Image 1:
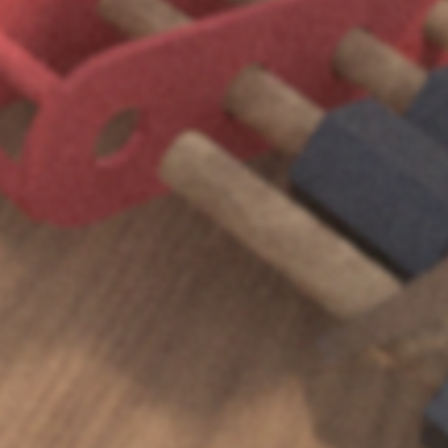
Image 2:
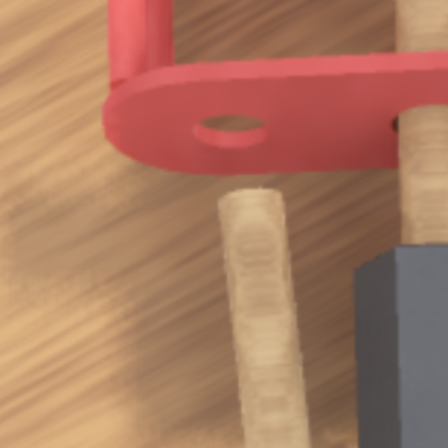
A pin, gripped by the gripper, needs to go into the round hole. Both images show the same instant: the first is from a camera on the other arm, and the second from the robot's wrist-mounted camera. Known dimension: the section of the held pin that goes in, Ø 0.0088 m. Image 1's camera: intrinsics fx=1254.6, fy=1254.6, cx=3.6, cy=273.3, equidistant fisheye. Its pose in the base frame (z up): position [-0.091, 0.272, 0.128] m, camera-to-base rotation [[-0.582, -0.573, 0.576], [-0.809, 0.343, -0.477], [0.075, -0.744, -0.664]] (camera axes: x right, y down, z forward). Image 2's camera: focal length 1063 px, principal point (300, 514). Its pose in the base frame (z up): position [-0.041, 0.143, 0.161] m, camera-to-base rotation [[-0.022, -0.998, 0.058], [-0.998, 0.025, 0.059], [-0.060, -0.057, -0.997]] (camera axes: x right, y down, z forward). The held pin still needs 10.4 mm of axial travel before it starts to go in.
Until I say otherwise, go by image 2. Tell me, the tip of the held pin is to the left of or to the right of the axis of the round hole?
right
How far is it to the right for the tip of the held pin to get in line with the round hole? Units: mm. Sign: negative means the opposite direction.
-2.3
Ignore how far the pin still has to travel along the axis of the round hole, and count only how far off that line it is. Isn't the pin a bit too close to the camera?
Yes
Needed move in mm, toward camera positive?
-2.2 mm
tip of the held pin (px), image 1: (180, 157)
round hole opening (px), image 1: (121, 137)
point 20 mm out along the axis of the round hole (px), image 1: (209, 208)
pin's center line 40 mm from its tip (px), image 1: (388, 316)
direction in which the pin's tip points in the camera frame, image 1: [-0.65, -0.58, 0.50]
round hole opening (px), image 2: (232, 131)
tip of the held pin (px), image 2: (250, 199)
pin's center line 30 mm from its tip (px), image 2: (275, 417)
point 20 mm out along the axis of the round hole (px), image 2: (234, 273)
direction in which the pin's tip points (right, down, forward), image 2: [-0.11, -0.99, 0.01]
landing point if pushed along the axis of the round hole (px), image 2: (248, 124)
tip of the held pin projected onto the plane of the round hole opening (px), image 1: (135, 122)
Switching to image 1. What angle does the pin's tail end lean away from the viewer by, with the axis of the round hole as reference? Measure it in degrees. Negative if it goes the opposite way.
6
